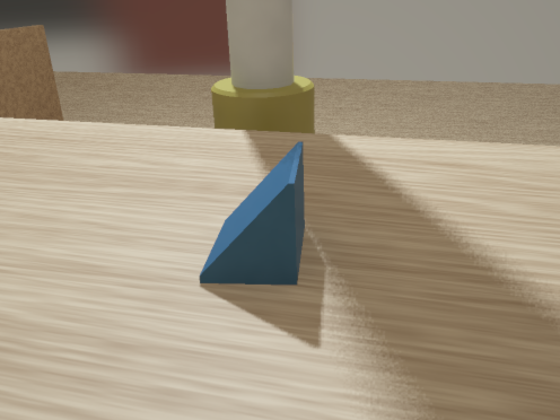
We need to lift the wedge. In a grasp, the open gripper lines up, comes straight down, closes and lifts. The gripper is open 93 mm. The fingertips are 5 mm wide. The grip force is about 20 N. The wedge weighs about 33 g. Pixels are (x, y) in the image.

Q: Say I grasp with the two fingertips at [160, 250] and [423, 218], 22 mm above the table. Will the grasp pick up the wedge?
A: No
